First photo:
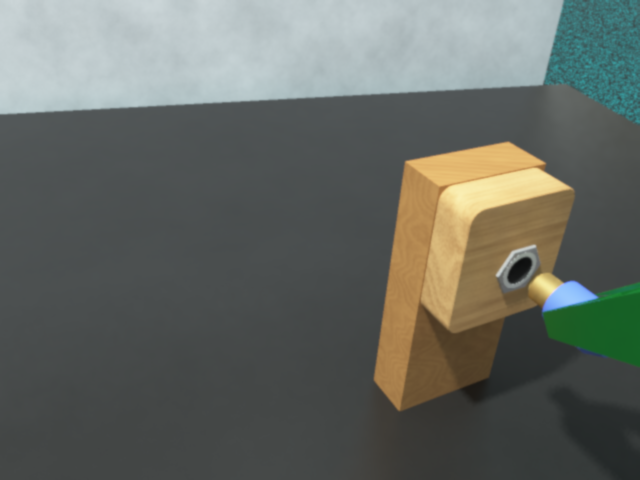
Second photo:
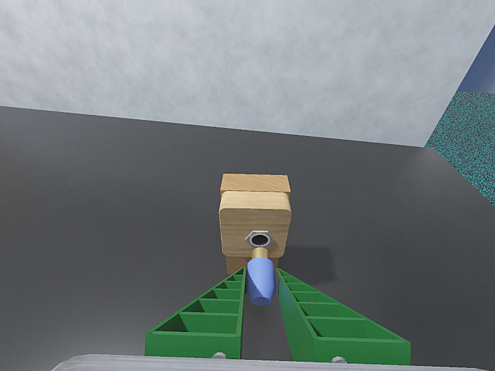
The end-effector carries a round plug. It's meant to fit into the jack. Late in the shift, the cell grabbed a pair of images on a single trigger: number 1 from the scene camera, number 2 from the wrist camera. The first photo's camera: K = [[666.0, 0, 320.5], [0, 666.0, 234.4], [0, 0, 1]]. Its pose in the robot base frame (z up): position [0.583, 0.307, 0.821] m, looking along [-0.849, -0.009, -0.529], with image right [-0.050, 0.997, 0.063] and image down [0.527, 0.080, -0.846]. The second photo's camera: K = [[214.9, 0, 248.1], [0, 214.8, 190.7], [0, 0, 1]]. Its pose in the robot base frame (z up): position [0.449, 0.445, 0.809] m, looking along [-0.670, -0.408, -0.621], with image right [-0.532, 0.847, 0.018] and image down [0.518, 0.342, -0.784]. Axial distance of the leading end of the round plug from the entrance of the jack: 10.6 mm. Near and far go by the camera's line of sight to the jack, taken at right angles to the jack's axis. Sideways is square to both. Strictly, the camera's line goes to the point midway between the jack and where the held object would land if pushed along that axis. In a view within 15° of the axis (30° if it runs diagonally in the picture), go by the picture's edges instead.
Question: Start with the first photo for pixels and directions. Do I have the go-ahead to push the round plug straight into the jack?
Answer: Yes. It's lined up and straight, so guide it straight in.
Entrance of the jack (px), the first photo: (519, 270)
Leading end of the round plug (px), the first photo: (537, 283)
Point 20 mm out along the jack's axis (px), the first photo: (553, 296)
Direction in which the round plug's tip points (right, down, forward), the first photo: [-0.47, -0.49, 0.73]
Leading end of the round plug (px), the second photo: (260, 250)
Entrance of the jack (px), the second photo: (259, 240)
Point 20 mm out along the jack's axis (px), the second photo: (260, 260)
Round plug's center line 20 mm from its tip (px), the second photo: (260, 272)
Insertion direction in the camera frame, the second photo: [0.02, -0.62, 0.78]
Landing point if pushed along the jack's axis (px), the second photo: (259, 240)
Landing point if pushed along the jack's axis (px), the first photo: (520, 270)
